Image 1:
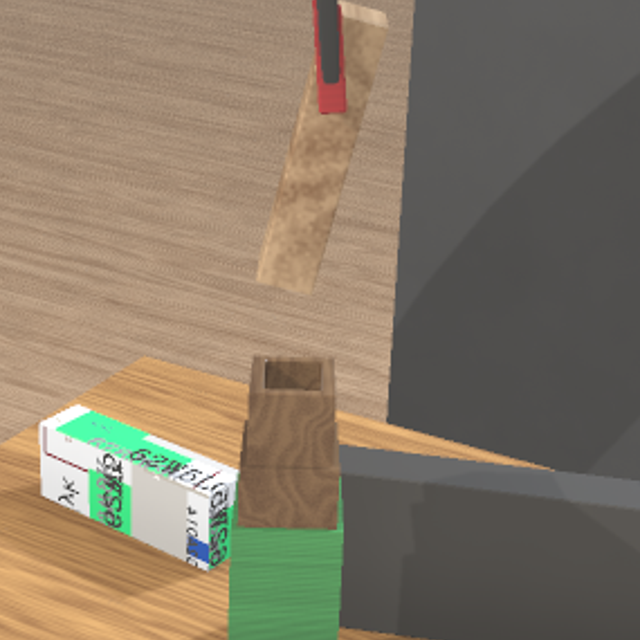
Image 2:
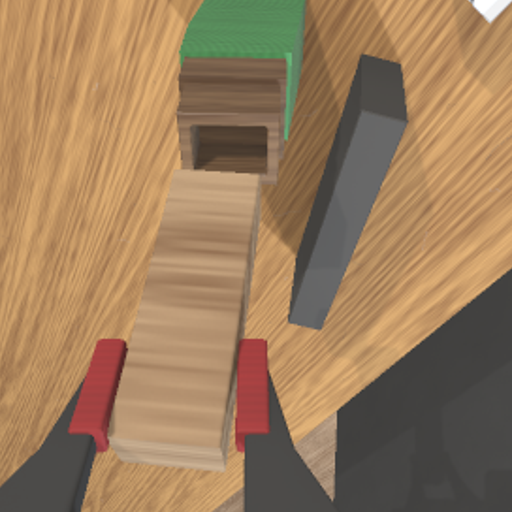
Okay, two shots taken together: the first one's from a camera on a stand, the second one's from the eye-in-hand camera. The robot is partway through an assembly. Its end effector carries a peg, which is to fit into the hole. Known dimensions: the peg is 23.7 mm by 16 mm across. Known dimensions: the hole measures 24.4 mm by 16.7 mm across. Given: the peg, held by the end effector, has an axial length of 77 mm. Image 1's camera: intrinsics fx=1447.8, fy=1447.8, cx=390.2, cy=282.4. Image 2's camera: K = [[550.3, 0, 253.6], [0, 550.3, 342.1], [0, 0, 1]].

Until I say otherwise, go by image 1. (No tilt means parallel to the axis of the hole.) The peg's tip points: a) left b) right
a

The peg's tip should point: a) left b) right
b

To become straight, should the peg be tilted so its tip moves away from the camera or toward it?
It should be tilted so its tip moves toward the camera.

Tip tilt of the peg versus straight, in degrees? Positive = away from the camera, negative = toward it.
+4°
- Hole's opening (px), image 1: (293,374)
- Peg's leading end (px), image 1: (285,273)
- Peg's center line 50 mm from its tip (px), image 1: (331,107)
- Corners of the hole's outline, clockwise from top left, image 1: (265,359), (321,361), (322,390), (263,388)
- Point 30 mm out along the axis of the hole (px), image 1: (297,275)
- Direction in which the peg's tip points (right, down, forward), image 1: [-0.28, 0.90, 0.33]
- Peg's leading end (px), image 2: (219,193)
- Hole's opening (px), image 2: (229,151)
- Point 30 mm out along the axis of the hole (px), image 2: (222,202)
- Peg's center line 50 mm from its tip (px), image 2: (189,346)
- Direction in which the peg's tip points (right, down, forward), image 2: [0.11, -0.86, 0.50]
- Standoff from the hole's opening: 30.5 mm
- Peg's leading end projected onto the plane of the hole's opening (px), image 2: (226,141)
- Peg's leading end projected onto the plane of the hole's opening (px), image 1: (281,375)
